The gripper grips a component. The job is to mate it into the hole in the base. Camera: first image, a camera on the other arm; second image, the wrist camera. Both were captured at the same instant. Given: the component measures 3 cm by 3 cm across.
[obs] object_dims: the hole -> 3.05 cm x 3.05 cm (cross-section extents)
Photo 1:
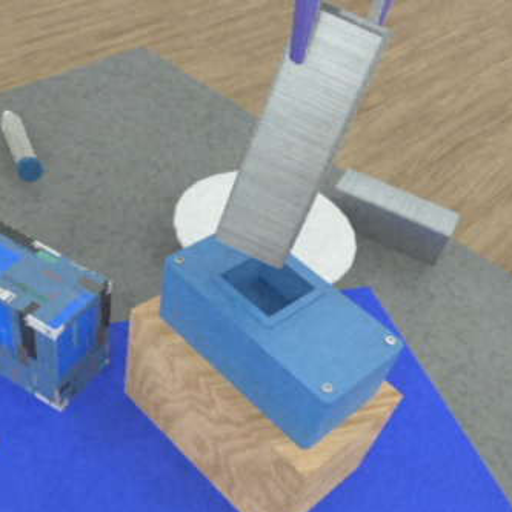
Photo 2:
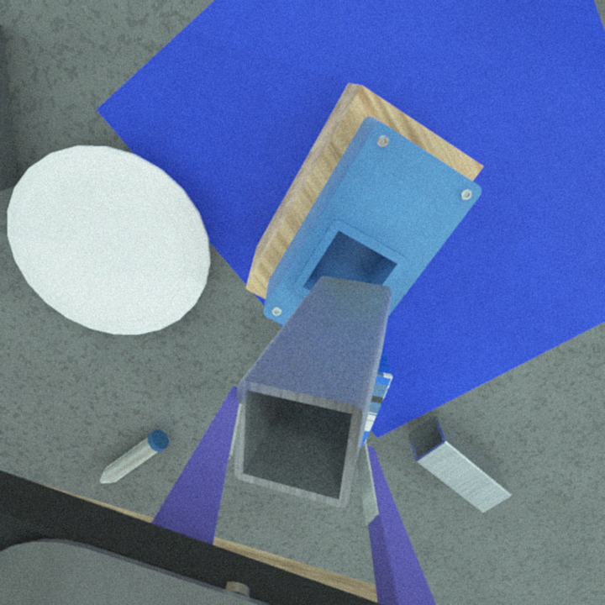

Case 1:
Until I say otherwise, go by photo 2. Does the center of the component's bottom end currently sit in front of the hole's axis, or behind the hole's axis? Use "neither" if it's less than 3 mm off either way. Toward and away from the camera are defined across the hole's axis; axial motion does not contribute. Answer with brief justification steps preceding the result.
Photo 2: tip at (351,314), hole at (349,275)
Photo 1: tip at (255,240), hole at (267,281)
Let g be the gap along the axis, d the offset away from photo 2's camera, and s the offset to the right in photo 2
s ≈ -2.9 mm
In photo 2 it looks 16.1 mm out along the axis: 0.41 g + 0.91 d + 0.02 s = 16.1
In photo 1 it looks 14.6 mm out along the axis: 0.75 g - 0.13 d - 0.65 s = 14.6
Solving: g = 18.6 mm, d = 9.4 mm
Final answer: behind

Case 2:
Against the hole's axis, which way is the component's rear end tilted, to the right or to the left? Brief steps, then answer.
Tip at (351,314)
50 mm back along its center line: (325,372)
If it were straight, that would be at (366,390)
The difference has a component of 35.5 px to the left
At about 3.17 px/mm, that's 35.5 / 3.17 = 11.2 mm
Its rear end leans asin(11.2 / 50) = 13° that way, so its tip points to the right
Final answer: left

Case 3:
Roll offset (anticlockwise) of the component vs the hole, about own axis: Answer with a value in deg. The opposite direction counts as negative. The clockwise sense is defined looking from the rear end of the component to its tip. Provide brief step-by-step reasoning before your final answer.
Across its tip, its midline runs from (316,308) to (387,321)
Matched to the hole, that would run from (321,294) to (381,335)
So it's rolled about 26° anticlockwise
Final answer: 26

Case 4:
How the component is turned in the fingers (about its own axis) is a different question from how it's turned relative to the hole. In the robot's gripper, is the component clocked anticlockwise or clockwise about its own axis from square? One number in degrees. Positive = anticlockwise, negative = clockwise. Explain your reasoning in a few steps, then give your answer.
Across its tip, its midline runs from (316,308) to (387,321)
Square in the fingers, that would run from (321,294) to (381,335)
So it's rolled about 26° anticlockwise
Final answer: 26

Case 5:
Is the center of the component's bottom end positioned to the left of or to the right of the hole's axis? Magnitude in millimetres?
left, 2.9 mm

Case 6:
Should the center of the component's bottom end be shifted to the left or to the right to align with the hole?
right

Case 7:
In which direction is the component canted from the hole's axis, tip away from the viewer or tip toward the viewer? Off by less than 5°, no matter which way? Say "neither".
away

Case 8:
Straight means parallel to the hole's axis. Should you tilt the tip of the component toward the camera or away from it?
toward

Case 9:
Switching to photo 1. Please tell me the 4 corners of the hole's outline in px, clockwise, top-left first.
(218,275), (266,248), (316,288), (268,317)

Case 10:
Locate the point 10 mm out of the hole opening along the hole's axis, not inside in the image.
(273,264)

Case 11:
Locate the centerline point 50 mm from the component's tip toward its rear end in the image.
(305,123)

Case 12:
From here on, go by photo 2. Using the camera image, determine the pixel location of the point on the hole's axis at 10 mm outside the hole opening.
(351,285)

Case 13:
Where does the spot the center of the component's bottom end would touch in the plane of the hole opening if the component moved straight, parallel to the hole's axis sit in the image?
(347,295)

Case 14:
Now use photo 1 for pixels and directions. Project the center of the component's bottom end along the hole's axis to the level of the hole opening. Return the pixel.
(246,273)

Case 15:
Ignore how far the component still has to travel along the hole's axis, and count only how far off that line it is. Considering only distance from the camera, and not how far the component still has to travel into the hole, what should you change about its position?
Move it closer to the camera

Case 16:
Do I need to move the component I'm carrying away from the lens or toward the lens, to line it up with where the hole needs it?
I need to move it toward the lens.
